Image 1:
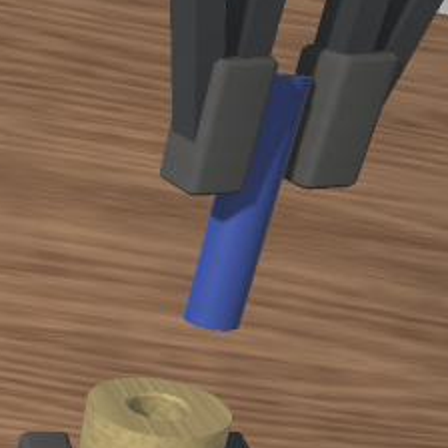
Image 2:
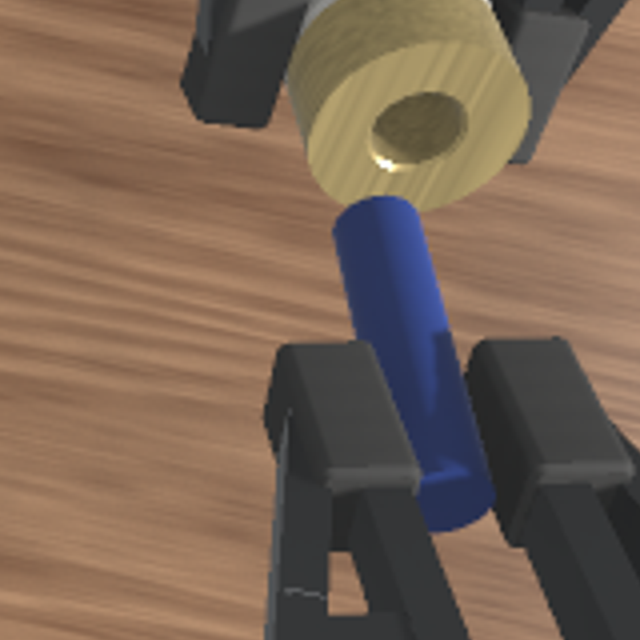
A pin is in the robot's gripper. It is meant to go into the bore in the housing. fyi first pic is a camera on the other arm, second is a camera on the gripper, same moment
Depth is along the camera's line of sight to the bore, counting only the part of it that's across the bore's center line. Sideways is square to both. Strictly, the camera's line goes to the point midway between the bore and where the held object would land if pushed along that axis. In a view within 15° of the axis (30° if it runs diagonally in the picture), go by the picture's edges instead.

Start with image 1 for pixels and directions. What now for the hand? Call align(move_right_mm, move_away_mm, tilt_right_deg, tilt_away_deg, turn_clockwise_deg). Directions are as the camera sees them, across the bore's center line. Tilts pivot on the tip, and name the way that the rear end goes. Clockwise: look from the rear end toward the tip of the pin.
align(-4.1, -3.9, -2, -2, 0)
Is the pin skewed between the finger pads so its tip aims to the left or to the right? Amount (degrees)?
left, 4 degrees
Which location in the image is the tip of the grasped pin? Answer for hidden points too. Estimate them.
(211,321)
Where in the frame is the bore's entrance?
(158,405)
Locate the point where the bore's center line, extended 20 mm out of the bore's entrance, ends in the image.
(189,255)
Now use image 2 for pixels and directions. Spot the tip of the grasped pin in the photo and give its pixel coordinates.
(375,227)
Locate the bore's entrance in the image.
(417,132)
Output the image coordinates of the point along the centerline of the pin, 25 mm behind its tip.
(433,460)
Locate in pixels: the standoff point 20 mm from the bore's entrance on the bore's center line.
(477,295)
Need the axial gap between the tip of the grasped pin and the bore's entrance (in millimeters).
10.9 mm
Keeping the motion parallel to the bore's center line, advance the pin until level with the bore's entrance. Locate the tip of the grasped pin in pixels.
(348,142)
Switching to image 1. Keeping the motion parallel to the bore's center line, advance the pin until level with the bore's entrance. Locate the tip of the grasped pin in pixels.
(193,399)
